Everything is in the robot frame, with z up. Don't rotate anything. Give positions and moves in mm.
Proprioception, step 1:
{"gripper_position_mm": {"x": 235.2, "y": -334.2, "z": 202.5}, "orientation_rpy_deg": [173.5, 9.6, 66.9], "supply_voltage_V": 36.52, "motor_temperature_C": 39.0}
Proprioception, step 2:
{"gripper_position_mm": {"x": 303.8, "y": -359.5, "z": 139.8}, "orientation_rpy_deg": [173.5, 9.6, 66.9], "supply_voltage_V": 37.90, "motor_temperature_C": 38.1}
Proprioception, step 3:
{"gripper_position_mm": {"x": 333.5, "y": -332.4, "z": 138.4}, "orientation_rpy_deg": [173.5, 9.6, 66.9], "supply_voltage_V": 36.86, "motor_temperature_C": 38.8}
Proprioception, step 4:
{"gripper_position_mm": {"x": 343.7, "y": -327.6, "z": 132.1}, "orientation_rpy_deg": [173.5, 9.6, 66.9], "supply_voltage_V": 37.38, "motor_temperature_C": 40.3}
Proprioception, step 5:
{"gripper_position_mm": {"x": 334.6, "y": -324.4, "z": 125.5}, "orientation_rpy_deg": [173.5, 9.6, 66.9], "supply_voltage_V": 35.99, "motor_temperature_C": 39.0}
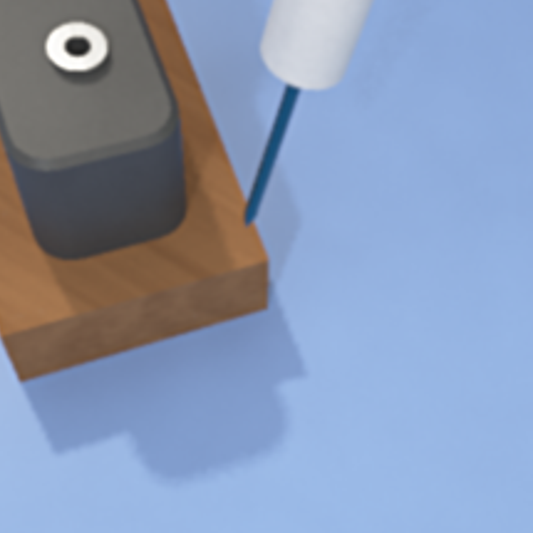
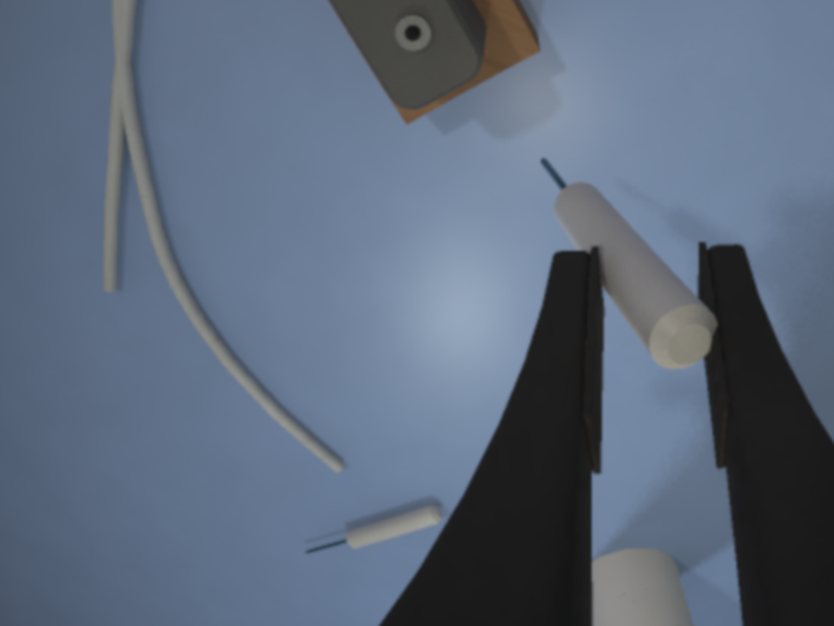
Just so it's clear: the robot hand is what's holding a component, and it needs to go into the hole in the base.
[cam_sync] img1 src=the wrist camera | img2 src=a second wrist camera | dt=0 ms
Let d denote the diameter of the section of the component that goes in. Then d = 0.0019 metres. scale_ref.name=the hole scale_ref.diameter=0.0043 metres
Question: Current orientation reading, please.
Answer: [173.5, 9.6, 66.9]
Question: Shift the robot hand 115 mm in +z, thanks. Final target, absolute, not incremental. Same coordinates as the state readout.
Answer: {"x": 334.6, "y": -324.4, "z": 240.5}
